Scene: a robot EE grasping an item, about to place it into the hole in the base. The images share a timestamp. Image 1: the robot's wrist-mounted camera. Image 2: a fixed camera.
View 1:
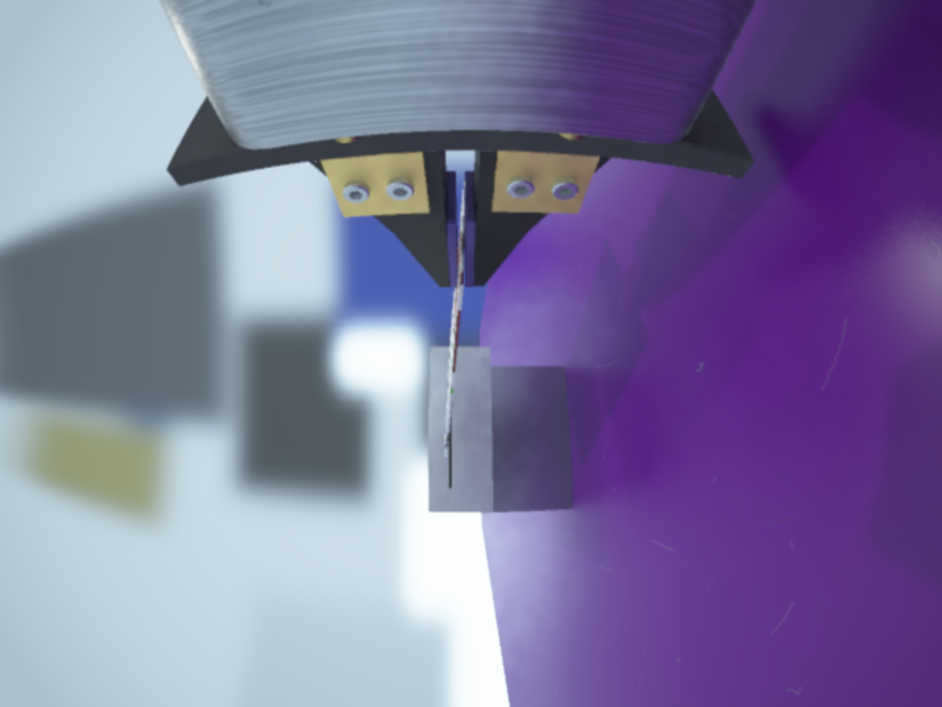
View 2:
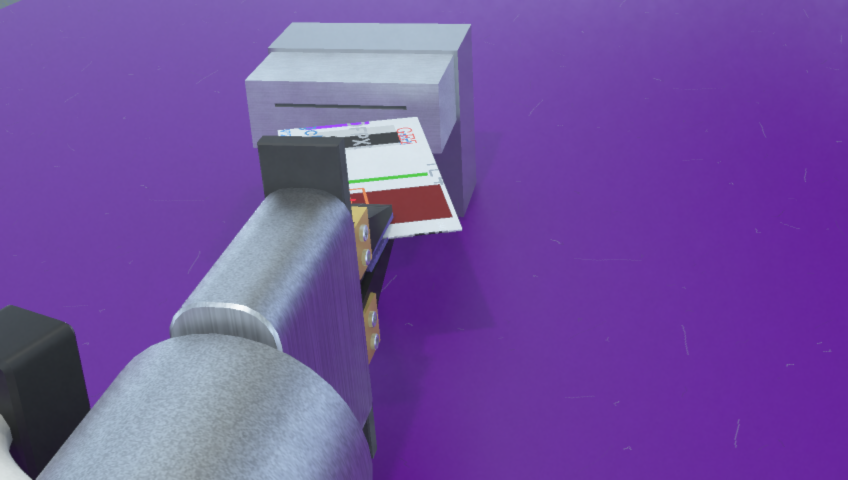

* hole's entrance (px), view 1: (450, 428)
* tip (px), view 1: (448, 402)
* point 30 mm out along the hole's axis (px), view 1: (447, 416)
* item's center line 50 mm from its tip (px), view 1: (455, 316)
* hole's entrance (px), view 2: (340, 106)
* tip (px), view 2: (348, 124)
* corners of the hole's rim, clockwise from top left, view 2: (276, 103), (404, 106), (404, 109), (277, 106)
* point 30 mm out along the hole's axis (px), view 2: (320, 135)
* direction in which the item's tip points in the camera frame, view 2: [-0.18, -0.52, 0.84]
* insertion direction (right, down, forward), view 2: [0.19, -0.47, 0.86]
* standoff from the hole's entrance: 19 mm
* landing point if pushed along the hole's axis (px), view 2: (360, 106)
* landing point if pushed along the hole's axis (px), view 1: (449, 411)
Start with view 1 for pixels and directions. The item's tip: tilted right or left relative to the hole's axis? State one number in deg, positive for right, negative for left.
-4
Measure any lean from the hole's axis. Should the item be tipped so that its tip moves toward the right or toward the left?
Its tip should move toward the right.
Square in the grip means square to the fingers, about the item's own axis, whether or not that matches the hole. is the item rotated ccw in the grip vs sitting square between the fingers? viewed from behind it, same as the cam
no
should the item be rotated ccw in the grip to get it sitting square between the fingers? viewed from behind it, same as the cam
yes
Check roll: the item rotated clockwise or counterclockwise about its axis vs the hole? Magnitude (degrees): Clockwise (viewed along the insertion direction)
clockwise, 2 degrees
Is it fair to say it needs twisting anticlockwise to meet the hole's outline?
Yes
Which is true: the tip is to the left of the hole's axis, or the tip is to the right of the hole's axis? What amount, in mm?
0 mm
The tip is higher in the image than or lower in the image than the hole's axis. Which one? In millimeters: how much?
higher, 8 mm
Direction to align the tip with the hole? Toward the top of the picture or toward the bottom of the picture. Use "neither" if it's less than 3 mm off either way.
down
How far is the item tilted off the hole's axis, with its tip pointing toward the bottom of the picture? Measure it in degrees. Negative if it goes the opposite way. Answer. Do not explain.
+21
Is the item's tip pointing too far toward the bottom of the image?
Yes
